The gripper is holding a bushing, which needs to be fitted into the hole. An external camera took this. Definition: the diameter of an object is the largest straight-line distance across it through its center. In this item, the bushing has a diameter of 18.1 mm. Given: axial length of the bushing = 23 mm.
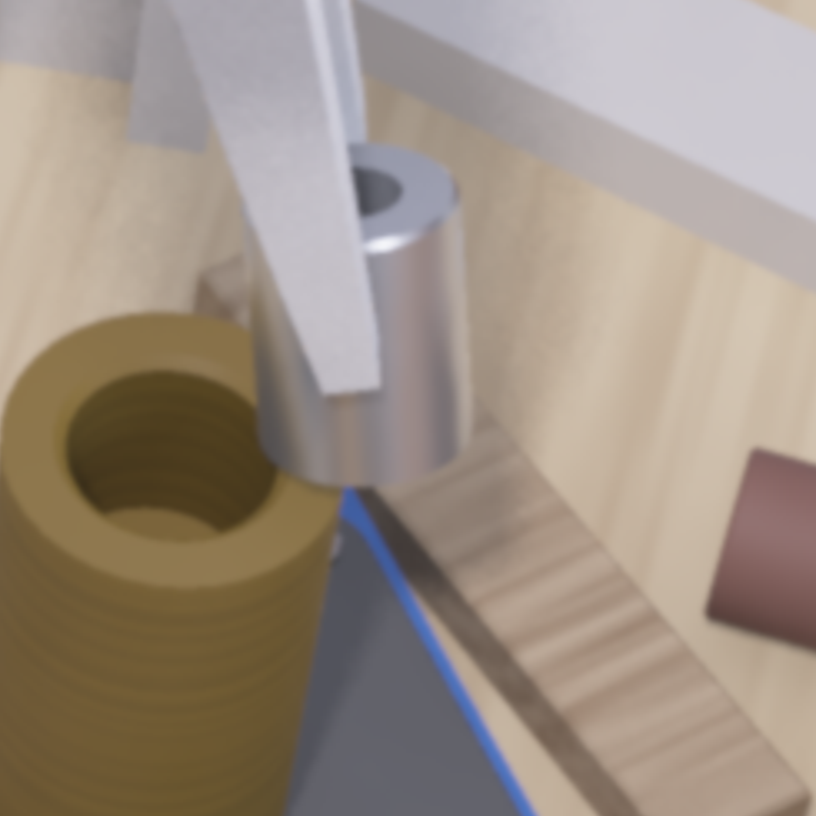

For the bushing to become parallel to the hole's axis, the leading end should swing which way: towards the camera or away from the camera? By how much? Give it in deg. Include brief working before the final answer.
Leading end at (365, 429)
10 mm back along its center line: (358, 329)
If it were straight, that would be at (378, 356)
The difference has a component of 28.8 px away from the camera
At about 9.16 px/mm, that's 28.8 / 9.16 = 3.1 mm
Its top leans asin(3.1 / 10) = 18° that way, so its leading end points towards the camera
Answer: 18 degrees away
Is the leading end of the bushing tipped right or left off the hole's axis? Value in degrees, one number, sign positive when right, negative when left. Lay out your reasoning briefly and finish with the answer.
Leading end at (365, 429)
10 mm back along its center line: (358, 329)
If it were straight, that would be at (378, 356)
The difference has a component of 23.6 px left
At about 12.06 px/mm, that's 23.6 / 12.06 = 2.0 mm
Its top leans asin(2.0 / 10) = 12° that way, so its leading end points right
Answer: 12
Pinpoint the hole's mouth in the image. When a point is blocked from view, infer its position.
(172, 446)
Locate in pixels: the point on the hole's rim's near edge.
(157, 530)
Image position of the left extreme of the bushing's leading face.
(259, 428)
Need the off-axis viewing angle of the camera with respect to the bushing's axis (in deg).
58
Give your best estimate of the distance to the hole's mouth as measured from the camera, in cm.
46.4 cm
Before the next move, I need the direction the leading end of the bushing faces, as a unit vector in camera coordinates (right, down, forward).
[0.14, 0.88, 0.45]
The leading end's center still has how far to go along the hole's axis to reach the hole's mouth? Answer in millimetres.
4.7 mm
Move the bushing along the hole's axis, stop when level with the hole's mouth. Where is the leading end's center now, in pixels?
(358, 463)
